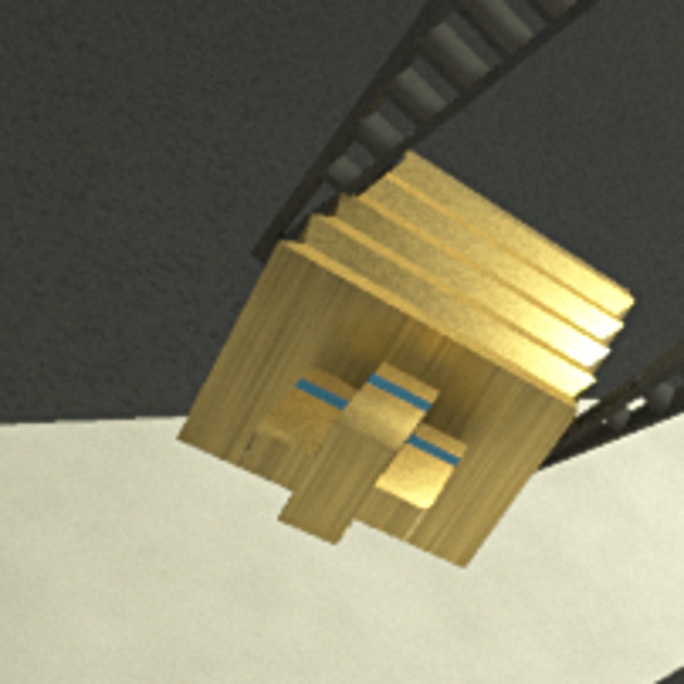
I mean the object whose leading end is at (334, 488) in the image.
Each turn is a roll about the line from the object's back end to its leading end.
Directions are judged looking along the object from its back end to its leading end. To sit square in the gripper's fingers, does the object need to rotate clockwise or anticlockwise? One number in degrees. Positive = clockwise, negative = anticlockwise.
-15.1
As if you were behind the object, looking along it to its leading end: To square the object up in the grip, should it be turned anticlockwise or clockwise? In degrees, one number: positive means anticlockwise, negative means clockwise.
+15.1
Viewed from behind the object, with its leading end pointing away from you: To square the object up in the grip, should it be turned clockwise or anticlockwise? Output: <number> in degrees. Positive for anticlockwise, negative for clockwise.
+15.1
